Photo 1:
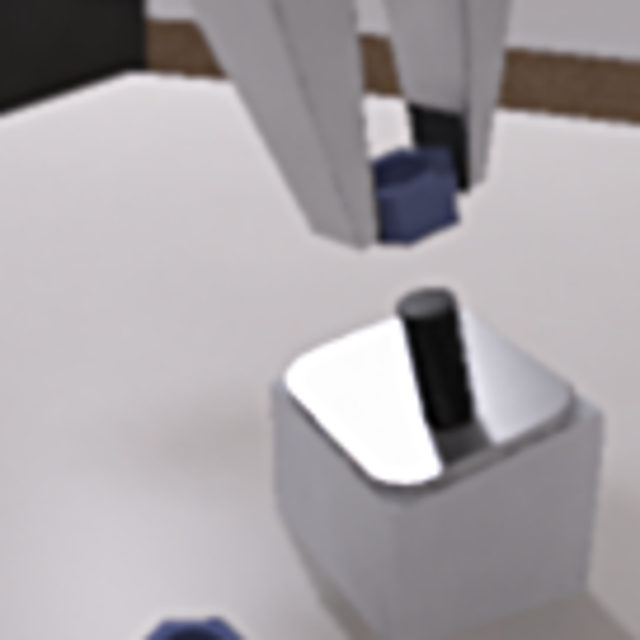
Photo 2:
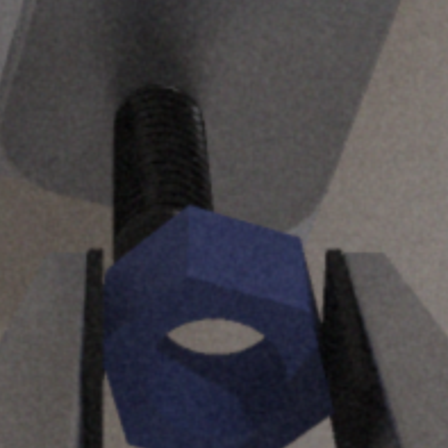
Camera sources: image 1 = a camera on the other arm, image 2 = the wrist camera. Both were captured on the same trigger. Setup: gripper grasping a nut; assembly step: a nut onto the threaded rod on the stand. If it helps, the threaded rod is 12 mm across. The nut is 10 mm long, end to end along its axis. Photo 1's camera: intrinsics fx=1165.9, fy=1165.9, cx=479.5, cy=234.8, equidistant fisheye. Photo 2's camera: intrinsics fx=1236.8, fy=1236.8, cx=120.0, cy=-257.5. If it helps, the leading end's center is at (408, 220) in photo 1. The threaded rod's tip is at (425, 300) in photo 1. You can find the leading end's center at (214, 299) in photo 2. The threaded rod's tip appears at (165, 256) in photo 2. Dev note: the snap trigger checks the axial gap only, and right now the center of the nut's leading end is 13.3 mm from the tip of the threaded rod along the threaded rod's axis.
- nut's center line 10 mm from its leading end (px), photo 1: (396, 172)
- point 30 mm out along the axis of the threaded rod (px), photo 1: (396, 149)
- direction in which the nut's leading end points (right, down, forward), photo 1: [0.19, 0.87, 0.46]
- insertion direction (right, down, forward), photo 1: [0.15, 0.89, 0.42]
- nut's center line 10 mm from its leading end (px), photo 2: (215, 377)
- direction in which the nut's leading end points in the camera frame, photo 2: [0.06, -0.27, 0.96]
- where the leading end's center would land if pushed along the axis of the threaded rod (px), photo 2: (205, 213)
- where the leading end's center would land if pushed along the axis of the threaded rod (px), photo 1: (421, 283)

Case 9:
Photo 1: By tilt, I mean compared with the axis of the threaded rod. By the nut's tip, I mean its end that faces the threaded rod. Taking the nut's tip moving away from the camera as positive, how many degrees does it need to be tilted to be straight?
-2°

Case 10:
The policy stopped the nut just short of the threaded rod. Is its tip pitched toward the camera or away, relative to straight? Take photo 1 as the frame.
Its tip is pitched away from the camera.

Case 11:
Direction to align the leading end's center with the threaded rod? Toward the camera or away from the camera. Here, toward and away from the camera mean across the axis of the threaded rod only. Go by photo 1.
toward

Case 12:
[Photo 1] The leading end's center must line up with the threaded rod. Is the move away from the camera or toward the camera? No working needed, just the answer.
toward

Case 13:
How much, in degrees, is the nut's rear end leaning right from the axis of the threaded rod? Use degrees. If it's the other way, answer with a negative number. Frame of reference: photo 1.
-3

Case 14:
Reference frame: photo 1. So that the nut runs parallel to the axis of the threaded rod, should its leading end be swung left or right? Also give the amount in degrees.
left, 3°
